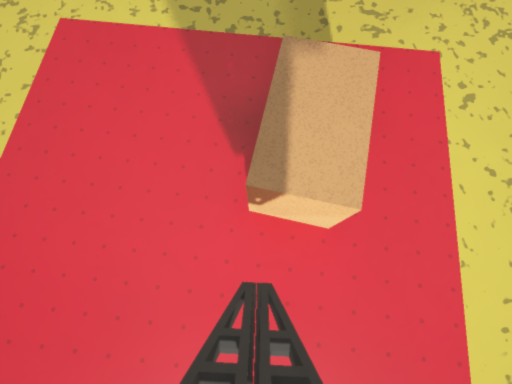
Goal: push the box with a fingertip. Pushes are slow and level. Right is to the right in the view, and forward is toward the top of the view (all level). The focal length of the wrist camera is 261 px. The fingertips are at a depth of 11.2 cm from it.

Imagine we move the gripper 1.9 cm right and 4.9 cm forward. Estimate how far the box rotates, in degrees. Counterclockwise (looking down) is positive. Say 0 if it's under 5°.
0

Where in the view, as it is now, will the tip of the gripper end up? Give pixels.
(296, 177)

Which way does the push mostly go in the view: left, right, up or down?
up
